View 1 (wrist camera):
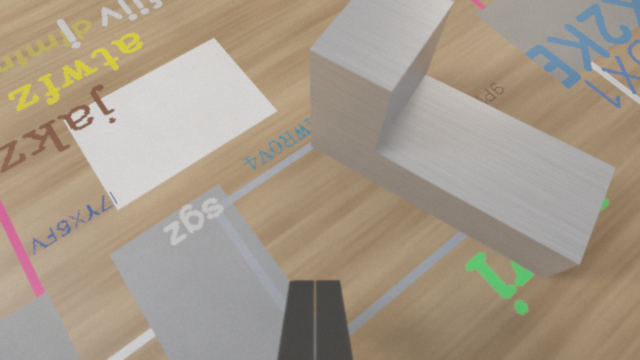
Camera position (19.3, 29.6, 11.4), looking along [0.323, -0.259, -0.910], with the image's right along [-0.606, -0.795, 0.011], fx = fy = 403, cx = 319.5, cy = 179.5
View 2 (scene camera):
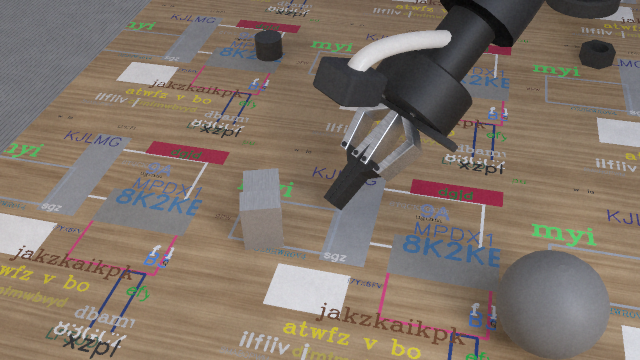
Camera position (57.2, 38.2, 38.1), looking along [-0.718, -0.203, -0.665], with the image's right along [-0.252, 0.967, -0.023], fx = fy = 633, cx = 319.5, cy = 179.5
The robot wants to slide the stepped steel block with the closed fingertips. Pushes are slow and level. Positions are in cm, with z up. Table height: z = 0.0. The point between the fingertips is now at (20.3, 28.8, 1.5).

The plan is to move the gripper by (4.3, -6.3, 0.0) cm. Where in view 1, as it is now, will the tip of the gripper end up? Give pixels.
(394, 65)

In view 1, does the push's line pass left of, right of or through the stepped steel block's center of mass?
Left of it

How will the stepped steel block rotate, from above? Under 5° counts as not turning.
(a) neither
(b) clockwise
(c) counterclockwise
b
